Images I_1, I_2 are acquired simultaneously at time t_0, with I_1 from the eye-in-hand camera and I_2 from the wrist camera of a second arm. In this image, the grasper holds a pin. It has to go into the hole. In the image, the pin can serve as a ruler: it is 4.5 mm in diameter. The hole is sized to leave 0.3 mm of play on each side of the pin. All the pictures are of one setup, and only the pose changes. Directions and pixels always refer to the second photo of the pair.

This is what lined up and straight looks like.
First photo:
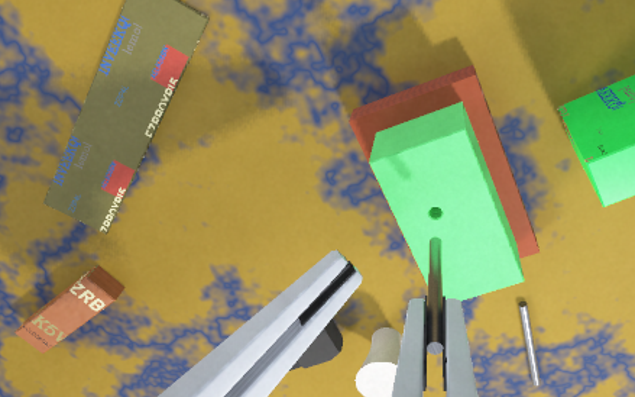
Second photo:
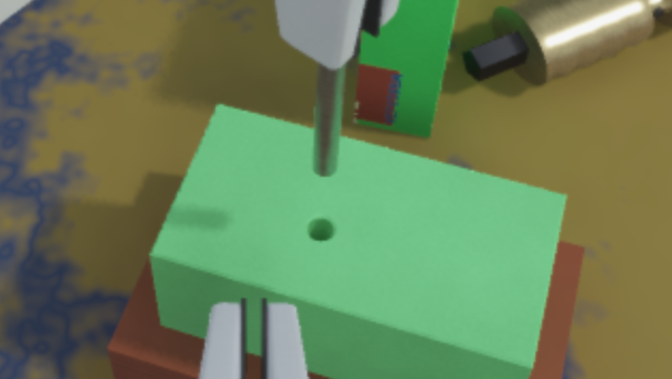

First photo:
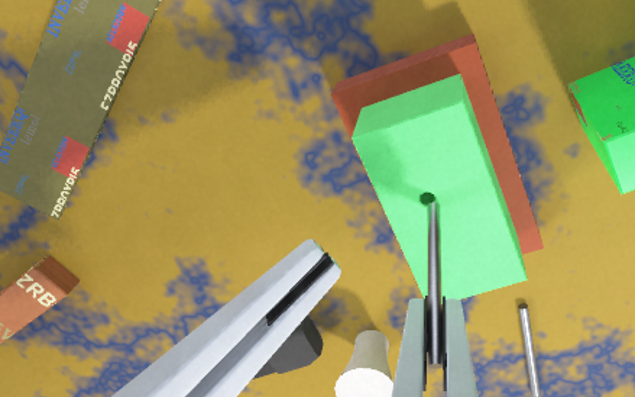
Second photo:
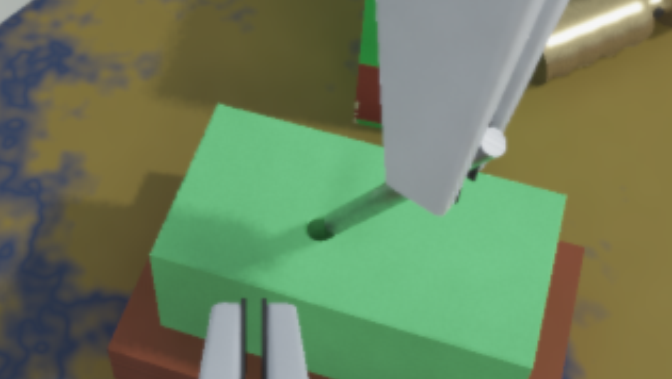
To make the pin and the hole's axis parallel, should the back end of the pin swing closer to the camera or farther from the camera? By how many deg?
Farther, 15°

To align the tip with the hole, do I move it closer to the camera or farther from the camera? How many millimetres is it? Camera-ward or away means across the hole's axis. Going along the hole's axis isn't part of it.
Closer, 0.8 mm
